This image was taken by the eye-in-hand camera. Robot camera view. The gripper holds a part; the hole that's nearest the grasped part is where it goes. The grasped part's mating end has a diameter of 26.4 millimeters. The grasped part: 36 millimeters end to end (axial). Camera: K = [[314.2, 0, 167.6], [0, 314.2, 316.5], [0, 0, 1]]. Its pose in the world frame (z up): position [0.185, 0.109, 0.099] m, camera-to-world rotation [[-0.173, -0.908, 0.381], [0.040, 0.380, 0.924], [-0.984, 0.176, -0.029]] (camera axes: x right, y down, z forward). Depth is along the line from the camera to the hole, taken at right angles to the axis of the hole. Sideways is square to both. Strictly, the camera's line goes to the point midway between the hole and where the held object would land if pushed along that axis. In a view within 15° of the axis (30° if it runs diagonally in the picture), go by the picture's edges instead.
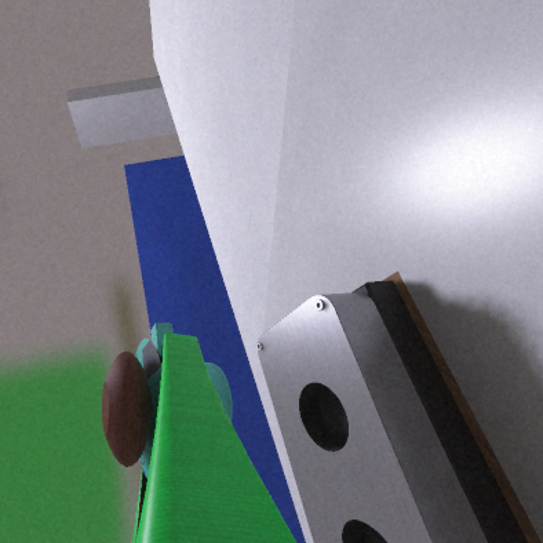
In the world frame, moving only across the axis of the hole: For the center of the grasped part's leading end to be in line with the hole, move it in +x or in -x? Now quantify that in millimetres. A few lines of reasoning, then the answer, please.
Move down in the image ≈ 11.5 mm, along [-1.00, 0.06, 0.02]
Move away from the camera ≈ 12.3 mm, along [0.06, 0.96, 0.26]
x: 11.5 × -1.0 + 12.3 × 0.06 = -10.8 mm
So: -x, 10.8 mm
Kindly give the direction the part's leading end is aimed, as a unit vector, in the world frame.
[-0.07, 0.35, -0.93]
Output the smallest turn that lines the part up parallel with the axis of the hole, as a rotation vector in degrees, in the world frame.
[-5, -4, -1]
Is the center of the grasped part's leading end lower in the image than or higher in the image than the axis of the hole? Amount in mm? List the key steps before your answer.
Leading end at [213, 401], hole at [321, 416]
Gap along the axis ≈ 49.7 mm
Pushed straight in, it lands at [333, 382]
Its miss has a component of 31.1 px up in the image
Scale that way ≈ 2.71 px/mm
Offset = 31.1 / 2.71 = 11.5 mm
So: higher, 11.5 mm
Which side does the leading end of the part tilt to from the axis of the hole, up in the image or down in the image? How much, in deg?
down, 4°
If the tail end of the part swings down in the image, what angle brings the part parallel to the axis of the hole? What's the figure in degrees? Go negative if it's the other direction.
+4
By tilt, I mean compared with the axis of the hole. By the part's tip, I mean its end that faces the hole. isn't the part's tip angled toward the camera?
no
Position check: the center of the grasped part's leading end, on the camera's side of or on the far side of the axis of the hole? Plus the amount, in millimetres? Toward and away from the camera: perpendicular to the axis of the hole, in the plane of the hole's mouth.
camera's side, 12.3 mm
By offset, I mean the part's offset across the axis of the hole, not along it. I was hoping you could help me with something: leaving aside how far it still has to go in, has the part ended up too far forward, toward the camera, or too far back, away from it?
forward
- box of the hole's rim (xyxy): [299, 382, 348, 451]
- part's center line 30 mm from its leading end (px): [125, 406]
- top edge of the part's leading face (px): [208, 364]
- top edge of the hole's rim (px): [311, 382]
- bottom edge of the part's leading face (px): [218, 440]
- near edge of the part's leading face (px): [231, 396]
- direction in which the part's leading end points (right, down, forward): [0.95, 0.03, 0.32]
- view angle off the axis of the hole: 52°
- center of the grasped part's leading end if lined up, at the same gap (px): [207, 437]
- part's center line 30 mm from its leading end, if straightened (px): [125, 414]
